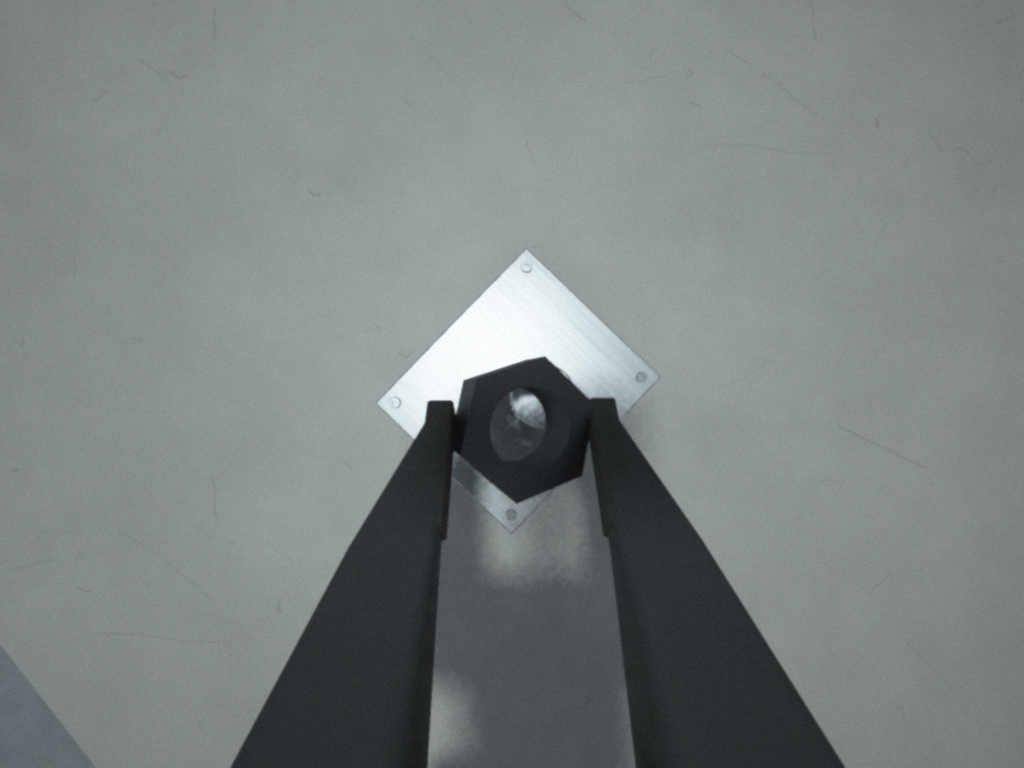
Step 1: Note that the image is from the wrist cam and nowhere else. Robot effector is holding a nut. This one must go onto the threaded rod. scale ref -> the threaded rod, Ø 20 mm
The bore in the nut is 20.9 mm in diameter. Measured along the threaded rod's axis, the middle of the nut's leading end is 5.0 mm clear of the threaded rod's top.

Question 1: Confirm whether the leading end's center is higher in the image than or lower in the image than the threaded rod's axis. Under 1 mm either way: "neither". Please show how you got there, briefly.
Leading end at (511, 423), threaded rod at (543, 395)
Gap along the axis ≈ 5.0 mm
Pushed straight on, it lands at (511, 422)
Its miss has a component of 26.8 px toward the bottom of the picture
Scale that way ≈ 3.42 px/mm
Offset = 26.8 / 3.42 = 7.8 mm
So: lower
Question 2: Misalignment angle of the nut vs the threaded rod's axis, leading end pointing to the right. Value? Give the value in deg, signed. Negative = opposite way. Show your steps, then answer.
Leading end at (511, 423)
10 mm back along its center line: (522, 426)
If it were straight, that would be at (511, 426)
The difference has a component of 10.9 px to the right
At about 3.84 px/mm, that's 10.9 / 3.84 = 2.8 mm
Its tail end leans asin(2.8 / 10) = 16° that way, so its leading end points to the left
So: -16
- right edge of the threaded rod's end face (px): (573, 395)
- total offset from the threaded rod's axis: 12.2 mm
